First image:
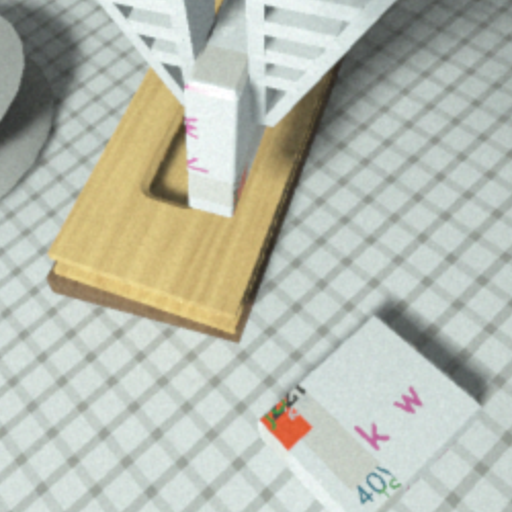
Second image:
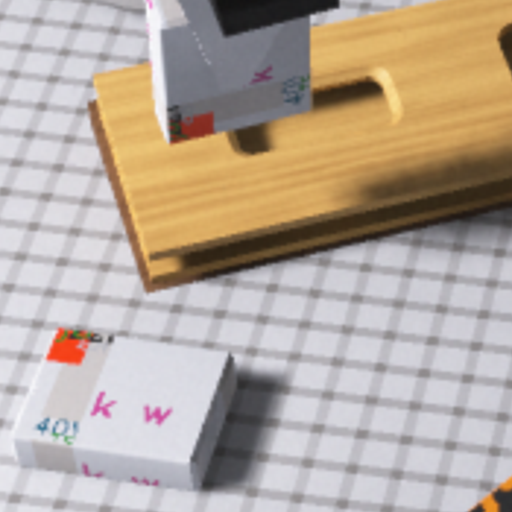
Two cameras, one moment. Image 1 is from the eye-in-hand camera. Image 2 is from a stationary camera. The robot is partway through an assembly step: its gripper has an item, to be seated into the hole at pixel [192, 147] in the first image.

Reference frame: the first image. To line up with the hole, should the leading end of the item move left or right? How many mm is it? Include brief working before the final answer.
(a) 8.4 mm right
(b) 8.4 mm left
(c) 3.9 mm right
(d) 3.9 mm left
Leading end at (231, 160), hole at (192, 147)
Gap along the axis ≈ 26.0 mm
Pushed straight in, it lands at (230, 227)
Its miss has a component of 35.5 px right
Scale that way ≈ 4.22 px/mm
Offset = 35.5 / 4.22 = 8.4 mm
So: b

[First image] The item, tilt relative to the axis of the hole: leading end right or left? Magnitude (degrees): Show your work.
Leading end at (231, 160)
30 mm back along its center line: (235, 50)
If it were straight, that would be at (233, 53)
The difference has a component of 2.5 px right
At about 6.03 px/mm, that's 2.5 / 6.03 = 0.4 mm
Its tail end leans asin(0.4 / 30) = 1° that way, so its leading end points left
So: 1 deg left

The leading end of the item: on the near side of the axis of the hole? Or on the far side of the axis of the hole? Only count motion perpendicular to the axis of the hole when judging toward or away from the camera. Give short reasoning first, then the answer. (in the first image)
The first image: leading end at (231, 160), hole at (192, 147)
The second image: leading end at (233, 112), hole at (311, 111)
Let g be the gap along the axis, d the offset away from the first image's camera, and s the offset to the right in the first image
s ≈ 8.4 mm
In the first image it looks -2.9 mm out along the axis: 0.6 g + 0.8 d - 0.03 s = -2.9
In the second image it looks -14.2 mm across the axis (right is positive): 0.82 d + 0.57 s = -14.2
Solving: g = 26.5 mm, d = -23.2 mm
So: near side

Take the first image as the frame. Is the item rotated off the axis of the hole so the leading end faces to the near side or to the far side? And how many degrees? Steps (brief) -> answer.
If it were straight, the item would be seen about 36° from end-on
It's seen about 37° from end-on
Its tail end leans 37 - 36 = 1° to the far side, so its leading end points to the near side
So: 1 deg to the near side
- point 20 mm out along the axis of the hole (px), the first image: (189, 93)
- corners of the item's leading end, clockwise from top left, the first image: (232, 110), (265, 118), (229, 215), (193, 206)
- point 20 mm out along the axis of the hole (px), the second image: (308, 46)
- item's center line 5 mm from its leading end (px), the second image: (233, 95)
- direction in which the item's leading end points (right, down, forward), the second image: [-0.12, 0.52, 0.85]
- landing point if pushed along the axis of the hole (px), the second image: (241, 196)
